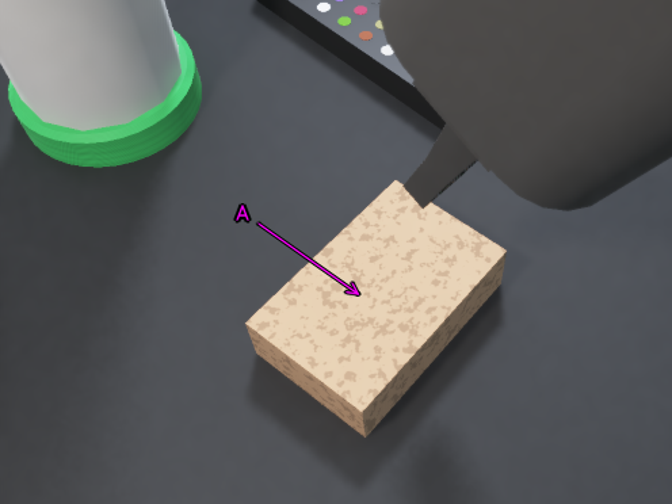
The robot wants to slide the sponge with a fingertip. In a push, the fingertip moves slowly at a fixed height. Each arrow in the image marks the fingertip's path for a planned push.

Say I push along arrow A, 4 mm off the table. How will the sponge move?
It slides along with almost no turn.

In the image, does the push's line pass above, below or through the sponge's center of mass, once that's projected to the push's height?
Through it

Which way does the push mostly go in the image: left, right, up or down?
right
